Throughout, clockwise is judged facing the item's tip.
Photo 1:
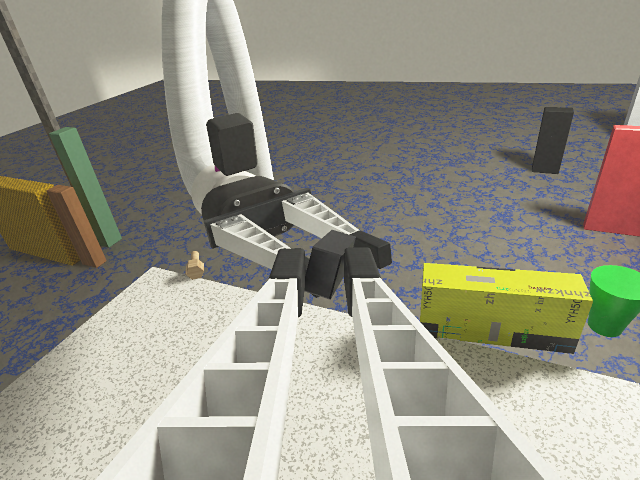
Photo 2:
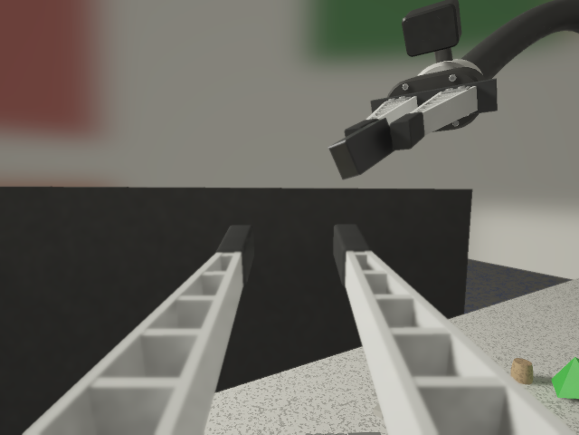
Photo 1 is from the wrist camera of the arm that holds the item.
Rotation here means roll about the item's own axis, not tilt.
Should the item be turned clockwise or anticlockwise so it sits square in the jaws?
clockwise
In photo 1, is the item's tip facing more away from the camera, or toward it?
away
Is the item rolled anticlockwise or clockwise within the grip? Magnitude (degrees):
14.9° anticlockwise
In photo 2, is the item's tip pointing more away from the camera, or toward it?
toward
